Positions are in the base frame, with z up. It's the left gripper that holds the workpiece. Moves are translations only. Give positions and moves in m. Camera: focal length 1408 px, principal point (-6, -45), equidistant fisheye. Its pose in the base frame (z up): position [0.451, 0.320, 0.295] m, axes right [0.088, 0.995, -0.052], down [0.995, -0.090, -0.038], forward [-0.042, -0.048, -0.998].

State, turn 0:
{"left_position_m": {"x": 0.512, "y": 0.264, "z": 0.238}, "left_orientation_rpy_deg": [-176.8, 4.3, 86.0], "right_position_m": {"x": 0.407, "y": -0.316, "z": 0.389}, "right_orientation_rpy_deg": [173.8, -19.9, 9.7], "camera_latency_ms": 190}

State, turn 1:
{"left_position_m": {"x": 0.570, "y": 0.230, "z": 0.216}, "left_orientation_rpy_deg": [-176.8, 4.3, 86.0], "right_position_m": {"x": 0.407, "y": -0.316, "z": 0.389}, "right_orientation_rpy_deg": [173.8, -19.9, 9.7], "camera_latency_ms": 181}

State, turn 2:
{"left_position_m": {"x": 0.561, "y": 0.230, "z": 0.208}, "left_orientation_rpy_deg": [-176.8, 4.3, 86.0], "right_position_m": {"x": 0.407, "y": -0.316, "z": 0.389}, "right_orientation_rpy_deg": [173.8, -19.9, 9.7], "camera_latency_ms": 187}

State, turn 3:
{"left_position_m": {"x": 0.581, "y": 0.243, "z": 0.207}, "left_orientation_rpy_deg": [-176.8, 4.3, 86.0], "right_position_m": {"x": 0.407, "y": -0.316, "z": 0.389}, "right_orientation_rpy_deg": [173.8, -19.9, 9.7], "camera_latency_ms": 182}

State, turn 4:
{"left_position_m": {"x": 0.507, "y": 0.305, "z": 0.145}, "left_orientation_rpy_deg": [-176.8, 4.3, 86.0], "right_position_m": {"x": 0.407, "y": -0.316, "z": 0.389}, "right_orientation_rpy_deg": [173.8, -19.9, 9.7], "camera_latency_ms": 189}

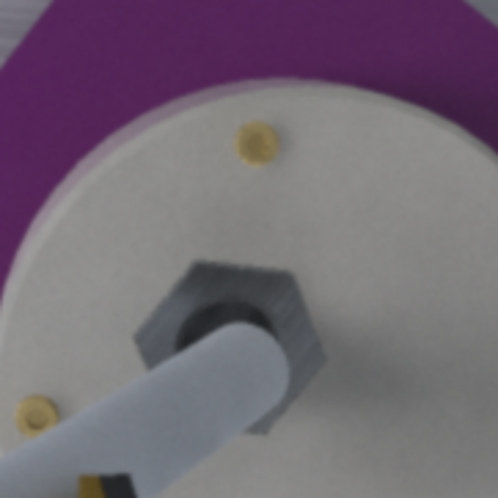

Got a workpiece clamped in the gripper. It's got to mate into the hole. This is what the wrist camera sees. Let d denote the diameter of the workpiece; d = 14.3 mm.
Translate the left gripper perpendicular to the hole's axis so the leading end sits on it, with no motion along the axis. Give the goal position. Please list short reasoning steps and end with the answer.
Now at {"x": 0.507, "y": 0.305, "z": 0.145}
Move by {"x": -0.002, "y": -0.001, "z": 0.000}
x: 0.507 - 0.002 = 0.505
y: 0.305 - 0.001 = 0.304
z: 0.145 + 0.000 = 0.145
So: {"x": 0.505, "y": 0.304, "z": 0.145}
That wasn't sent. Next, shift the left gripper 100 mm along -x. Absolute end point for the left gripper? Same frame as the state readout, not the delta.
{"x": 0.407, "y": 0.305, "z": 0.145}
